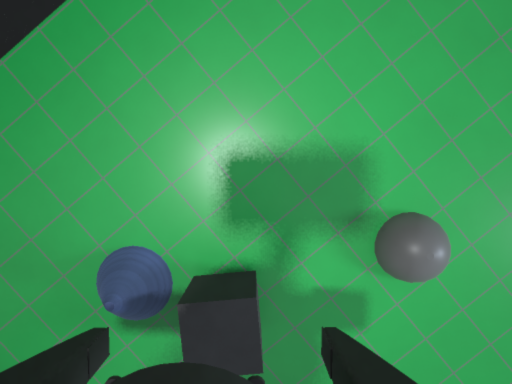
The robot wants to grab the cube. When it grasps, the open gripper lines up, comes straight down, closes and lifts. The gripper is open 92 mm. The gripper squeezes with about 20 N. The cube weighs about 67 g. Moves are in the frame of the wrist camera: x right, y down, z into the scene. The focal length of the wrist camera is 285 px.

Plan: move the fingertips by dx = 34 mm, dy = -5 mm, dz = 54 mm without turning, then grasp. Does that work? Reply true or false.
false

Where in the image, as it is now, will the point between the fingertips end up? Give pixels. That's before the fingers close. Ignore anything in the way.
(282, 287)

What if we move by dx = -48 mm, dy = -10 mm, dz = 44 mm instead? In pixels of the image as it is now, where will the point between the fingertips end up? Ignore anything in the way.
(145, 284)

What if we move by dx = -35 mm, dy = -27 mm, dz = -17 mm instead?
(116, 291)

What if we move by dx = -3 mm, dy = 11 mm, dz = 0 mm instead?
(209, 366)
